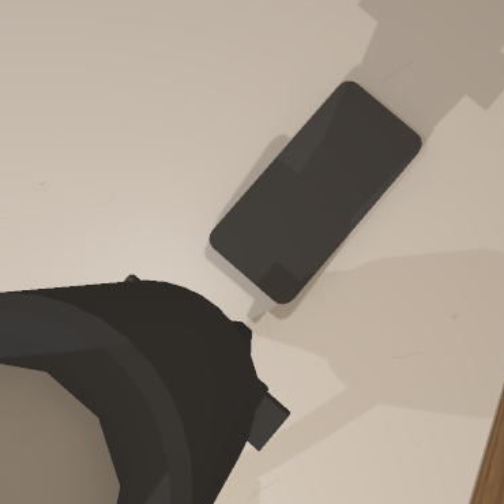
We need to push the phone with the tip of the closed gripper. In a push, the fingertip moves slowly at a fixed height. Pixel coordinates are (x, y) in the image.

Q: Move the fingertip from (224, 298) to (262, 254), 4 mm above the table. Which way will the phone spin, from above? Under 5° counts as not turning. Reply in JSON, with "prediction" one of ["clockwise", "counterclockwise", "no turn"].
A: {"prediction": "no turn"}
